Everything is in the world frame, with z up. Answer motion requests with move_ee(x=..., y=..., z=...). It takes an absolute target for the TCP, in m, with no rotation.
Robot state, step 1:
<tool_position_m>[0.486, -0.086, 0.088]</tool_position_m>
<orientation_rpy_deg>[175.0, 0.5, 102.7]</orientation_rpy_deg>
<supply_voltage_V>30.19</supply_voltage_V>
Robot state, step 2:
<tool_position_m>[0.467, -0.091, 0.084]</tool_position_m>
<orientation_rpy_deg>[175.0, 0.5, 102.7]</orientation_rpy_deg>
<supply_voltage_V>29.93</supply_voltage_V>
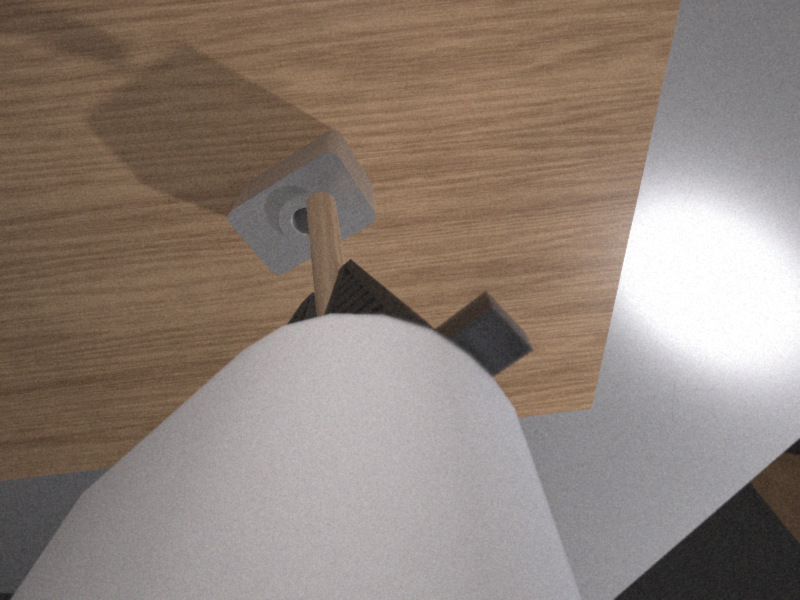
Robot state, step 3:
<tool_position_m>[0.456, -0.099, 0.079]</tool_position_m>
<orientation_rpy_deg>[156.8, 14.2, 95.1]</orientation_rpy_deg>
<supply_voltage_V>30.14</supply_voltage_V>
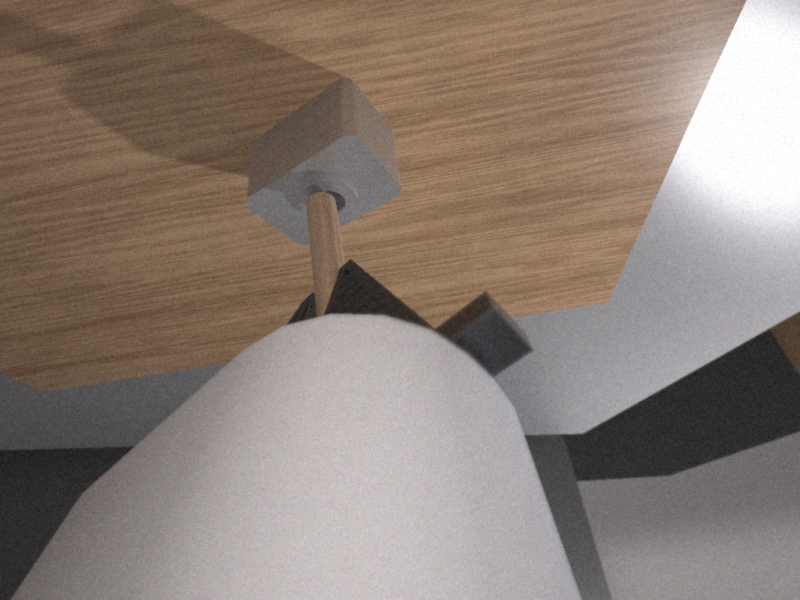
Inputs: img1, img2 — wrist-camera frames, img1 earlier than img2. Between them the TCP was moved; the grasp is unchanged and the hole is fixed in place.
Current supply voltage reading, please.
30.14 V
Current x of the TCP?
0.456
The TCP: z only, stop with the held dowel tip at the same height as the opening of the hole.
move_ee(x=0.456, y=-0.099, z=0.078)
